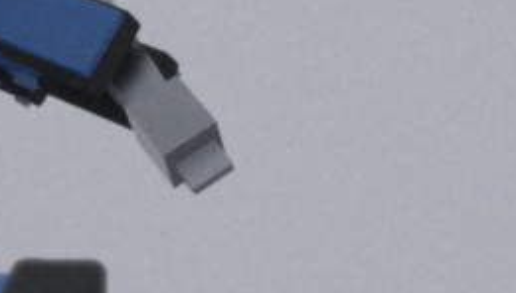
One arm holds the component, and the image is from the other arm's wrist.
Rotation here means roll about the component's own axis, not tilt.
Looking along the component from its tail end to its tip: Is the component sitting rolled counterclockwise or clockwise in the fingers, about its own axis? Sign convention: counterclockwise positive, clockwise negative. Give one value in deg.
16
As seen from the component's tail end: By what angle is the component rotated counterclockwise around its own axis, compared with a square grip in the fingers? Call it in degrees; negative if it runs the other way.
16
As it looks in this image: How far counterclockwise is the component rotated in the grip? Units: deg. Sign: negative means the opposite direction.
-16
